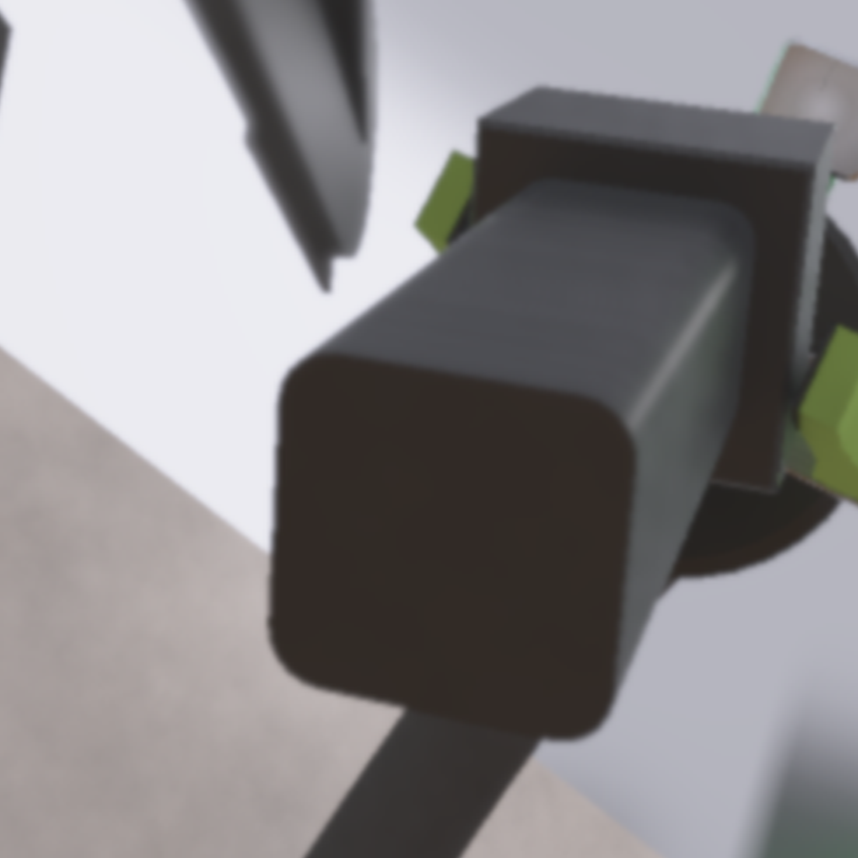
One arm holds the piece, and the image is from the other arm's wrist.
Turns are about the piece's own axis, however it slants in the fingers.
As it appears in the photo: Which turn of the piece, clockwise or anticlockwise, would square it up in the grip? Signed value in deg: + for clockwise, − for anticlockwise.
15
